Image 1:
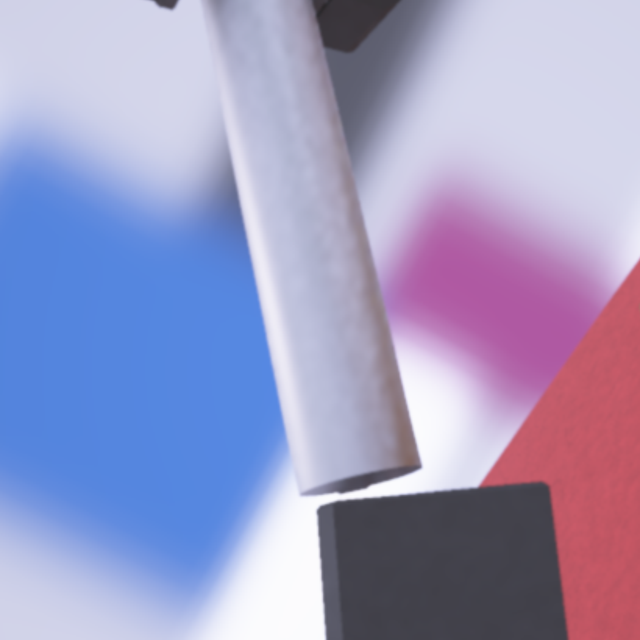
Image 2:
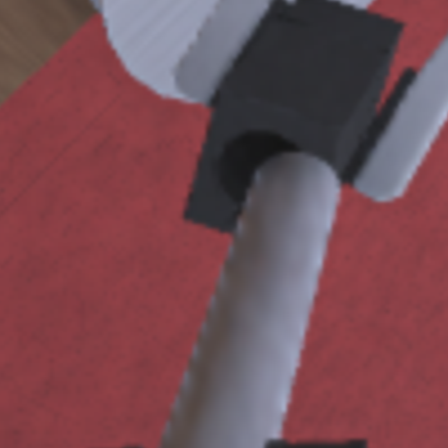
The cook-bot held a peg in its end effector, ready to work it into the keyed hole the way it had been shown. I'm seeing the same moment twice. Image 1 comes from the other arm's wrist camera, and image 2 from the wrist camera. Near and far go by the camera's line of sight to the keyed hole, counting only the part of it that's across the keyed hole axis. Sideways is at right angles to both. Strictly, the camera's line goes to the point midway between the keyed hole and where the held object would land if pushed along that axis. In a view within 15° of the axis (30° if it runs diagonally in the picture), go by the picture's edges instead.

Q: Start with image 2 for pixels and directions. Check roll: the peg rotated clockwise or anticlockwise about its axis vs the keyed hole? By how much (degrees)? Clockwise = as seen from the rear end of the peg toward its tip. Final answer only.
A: 0°

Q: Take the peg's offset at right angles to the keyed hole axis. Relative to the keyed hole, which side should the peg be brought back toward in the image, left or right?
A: Left

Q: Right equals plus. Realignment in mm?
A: -4 mm

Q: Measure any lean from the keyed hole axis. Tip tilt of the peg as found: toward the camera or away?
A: As found, the tip is tilted 4° toward the camera.

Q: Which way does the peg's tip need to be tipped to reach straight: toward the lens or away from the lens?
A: Away from the lens, by 4°.
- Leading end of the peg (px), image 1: [361, 481]
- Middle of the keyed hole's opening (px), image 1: [418, 494]
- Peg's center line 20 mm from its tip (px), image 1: [313, 260]
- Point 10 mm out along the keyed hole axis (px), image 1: [407, 376]
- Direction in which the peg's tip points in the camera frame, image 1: [0.23, 0.94, -0.24]
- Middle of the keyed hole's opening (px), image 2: [261, 175]
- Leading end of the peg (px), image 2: [296, 188]
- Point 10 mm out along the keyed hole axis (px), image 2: [236, 212]
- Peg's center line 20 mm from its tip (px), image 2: [265, 289]
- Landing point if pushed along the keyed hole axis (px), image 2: [299, 183]
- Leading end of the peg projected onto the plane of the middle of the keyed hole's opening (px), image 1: [363, 498]

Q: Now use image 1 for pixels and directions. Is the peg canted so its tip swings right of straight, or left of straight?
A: Right

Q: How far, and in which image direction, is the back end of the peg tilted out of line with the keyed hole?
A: 8° to the left
